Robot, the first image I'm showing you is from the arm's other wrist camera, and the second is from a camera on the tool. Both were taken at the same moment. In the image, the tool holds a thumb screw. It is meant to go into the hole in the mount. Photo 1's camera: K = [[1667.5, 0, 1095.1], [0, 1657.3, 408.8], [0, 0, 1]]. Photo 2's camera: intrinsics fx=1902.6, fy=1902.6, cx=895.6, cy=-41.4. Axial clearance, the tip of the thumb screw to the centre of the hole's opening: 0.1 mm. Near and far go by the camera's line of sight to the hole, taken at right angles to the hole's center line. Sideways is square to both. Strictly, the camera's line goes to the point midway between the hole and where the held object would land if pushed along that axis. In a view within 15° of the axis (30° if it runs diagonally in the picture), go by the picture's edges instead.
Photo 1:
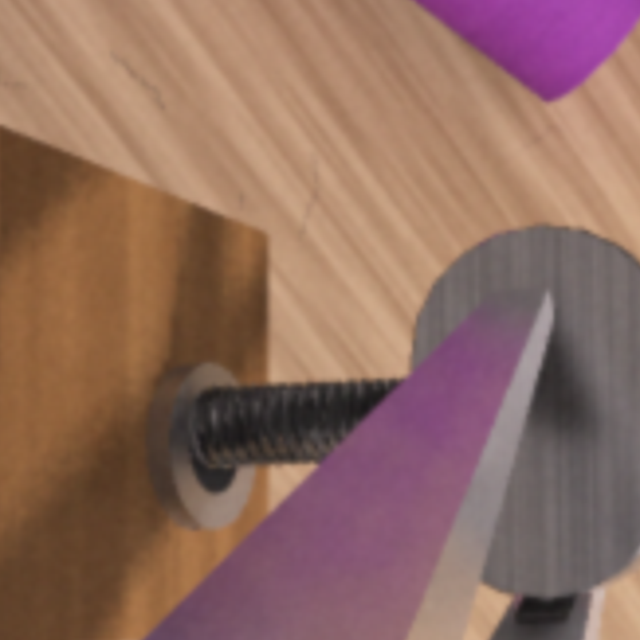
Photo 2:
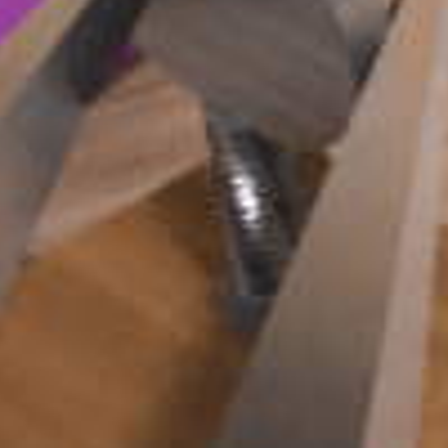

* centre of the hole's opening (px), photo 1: [214, 446]
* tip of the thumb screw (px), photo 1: [208, 427]
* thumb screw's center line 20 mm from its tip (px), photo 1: [423, 417]
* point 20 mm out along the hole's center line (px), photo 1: [427, 436]
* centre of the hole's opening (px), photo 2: [305, 277]
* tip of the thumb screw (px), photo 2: [280, 276]
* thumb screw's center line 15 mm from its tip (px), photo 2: [258, 146]
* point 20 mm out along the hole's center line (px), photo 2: [275, 101]
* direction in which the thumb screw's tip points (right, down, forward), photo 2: [-0.04, 0.84, 0.53]
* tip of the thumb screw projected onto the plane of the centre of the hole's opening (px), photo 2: [281, 277]
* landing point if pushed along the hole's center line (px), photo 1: [207, 427]
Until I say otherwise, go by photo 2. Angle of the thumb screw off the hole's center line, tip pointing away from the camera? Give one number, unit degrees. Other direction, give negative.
0.0
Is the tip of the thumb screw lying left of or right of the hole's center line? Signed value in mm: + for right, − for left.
-2
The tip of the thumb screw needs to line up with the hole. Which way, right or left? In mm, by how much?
2 mm right
